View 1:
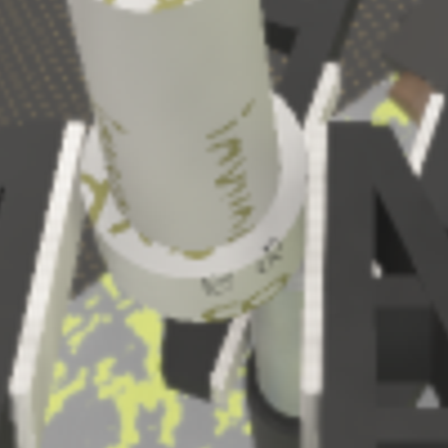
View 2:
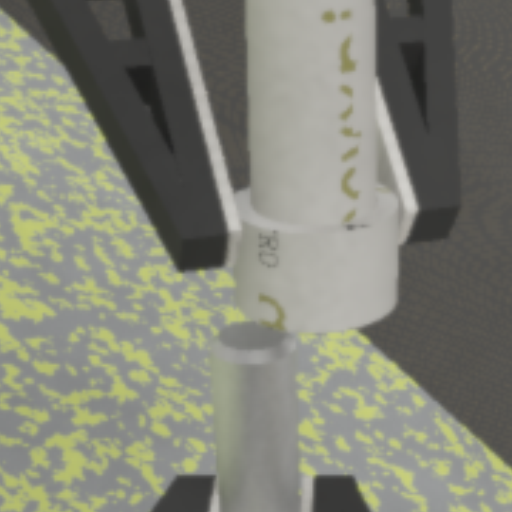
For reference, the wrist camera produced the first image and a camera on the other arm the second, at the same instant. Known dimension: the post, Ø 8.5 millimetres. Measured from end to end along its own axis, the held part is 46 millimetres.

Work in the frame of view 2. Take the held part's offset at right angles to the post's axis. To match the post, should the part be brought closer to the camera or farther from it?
Closer
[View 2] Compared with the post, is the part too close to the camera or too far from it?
Too far
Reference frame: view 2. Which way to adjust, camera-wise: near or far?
Near.
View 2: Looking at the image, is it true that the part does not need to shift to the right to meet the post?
Yes
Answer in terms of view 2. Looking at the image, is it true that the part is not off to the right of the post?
No
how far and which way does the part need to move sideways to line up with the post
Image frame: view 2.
6 mm left
